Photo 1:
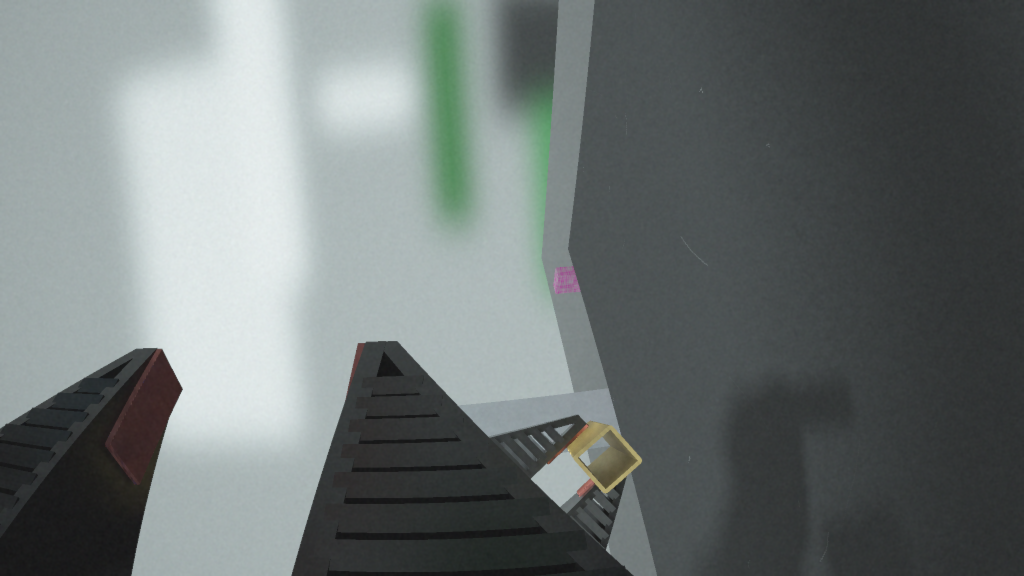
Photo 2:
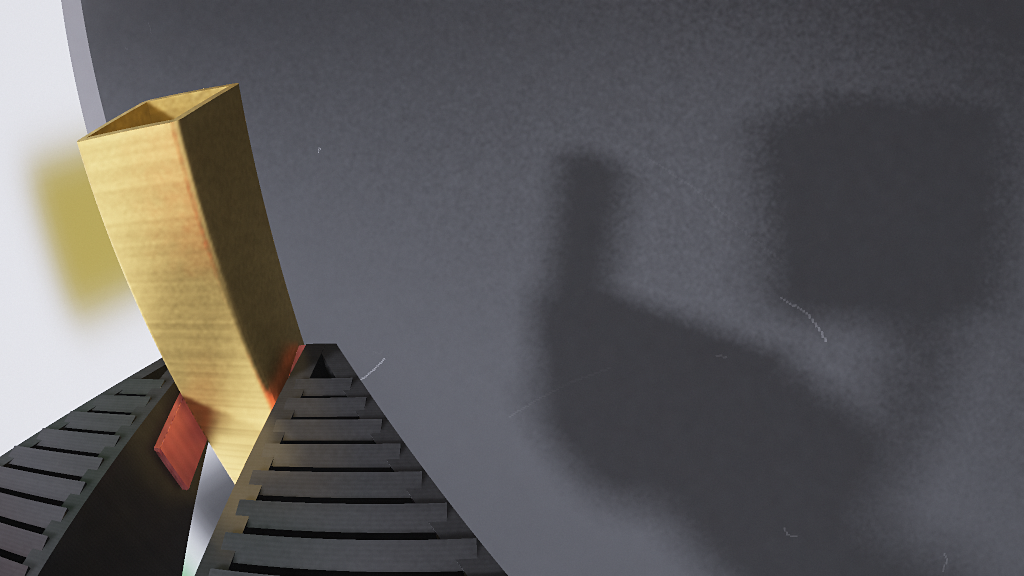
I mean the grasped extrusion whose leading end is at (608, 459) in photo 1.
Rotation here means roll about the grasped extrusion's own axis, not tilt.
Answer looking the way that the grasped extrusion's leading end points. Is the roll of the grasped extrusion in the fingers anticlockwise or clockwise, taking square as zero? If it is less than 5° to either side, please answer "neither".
neither
